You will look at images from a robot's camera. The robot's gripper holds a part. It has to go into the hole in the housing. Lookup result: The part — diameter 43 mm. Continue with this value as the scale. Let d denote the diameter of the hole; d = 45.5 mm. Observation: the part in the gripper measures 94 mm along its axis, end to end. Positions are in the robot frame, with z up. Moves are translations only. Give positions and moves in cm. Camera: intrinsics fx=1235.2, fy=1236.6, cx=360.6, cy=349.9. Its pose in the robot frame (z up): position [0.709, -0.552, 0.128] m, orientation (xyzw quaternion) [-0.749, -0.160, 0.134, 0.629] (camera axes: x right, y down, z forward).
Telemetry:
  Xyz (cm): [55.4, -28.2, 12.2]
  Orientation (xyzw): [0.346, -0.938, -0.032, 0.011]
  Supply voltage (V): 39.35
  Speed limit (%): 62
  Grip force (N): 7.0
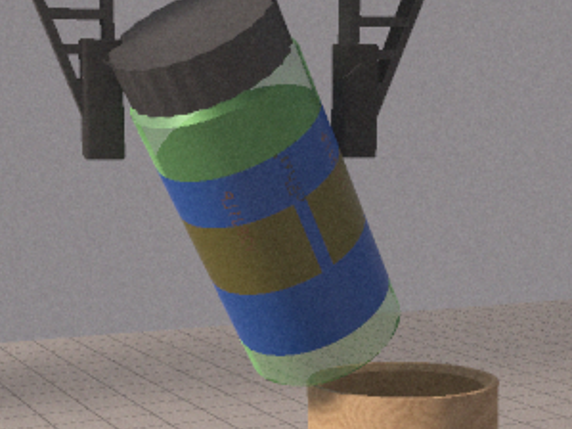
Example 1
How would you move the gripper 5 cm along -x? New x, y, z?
[50.4, -28.2, 12.2]
